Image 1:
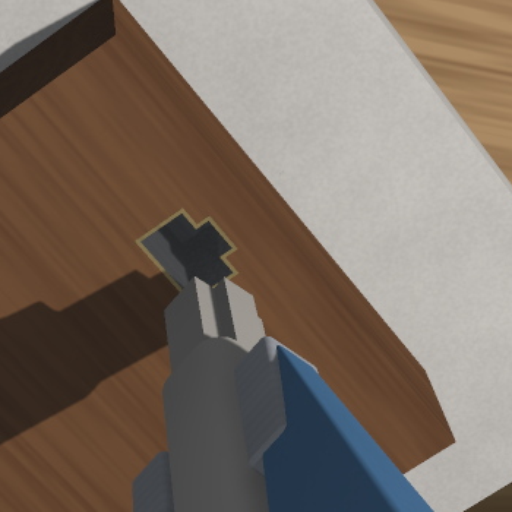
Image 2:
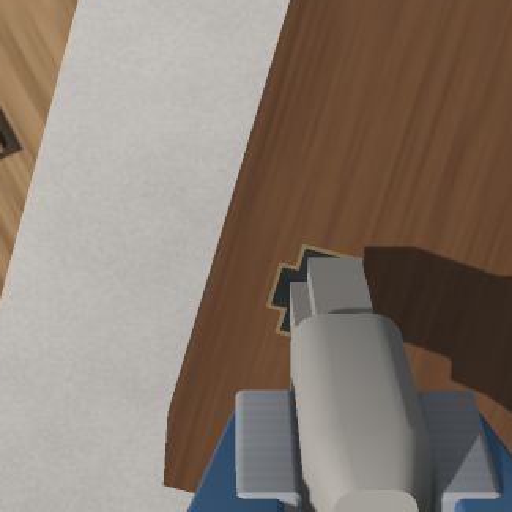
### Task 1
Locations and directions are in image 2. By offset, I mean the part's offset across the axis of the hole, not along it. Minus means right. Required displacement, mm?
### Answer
1.8 mm
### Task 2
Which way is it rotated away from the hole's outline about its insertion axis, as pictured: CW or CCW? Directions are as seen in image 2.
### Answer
CCW
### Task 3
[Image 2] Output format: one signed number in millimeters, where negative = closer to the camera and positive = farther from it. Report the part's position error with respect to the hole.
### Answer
-4.1
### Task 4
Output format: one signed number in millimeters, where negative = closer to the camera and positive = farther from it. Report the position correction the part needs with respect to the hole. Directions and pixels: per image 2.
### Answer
4.1
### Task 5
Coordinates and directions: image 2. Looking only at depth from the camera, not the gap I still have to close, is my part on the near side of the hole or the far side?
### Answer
It's on the near side.
